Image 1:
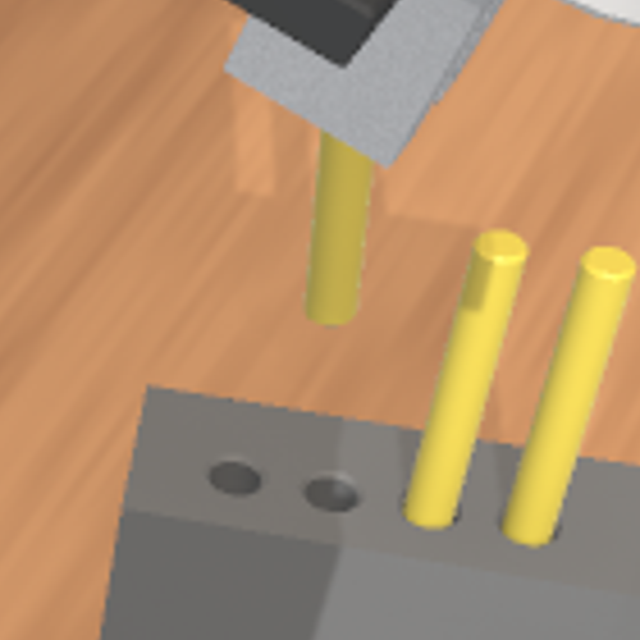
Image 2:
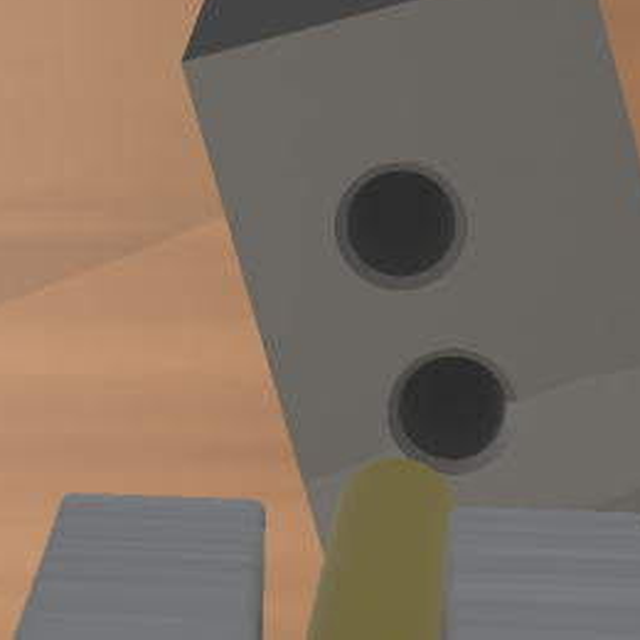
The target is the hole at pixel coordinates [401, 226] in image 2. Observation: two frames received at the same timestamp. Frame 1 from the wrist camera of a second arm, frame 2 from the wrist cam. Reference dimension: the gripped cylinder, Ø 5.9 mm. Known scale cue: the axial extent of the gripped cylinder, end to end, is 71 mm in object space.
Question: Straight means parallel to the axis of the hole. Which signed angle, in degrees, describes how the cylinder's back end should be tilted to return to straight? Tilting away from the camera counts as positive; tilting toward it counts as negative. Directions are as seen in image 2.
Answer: +4.9°

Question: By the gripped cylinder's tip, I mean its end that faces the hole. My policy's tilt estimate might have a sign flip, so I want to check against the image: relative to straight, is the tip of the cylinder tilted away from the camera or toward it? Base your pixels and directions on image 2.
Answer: The tip is tilted away from the camera.

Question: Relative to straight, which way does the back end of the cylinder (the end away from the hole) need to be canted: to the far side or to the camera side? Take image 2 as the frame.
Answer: Far side

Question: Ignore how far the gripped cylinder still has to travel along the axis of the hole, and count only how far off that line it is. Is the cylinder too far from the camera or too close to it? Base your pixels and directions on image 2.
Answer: Too far from the camera, by 6.8 mm.

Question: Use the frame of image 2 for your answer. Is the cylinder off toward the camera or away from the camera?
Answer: away from the camera

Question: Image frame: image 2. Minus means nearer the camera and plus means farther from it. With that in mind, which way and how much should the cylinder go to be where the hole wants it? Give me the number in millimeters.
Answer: -6.8 mm

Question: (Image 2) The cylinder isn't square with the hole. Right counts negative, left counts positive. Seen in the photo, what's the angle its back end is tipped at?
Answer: 2.4°

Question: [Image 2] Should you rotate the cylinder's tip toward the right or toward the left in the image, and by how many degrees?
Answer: Toward the left, 2.4°
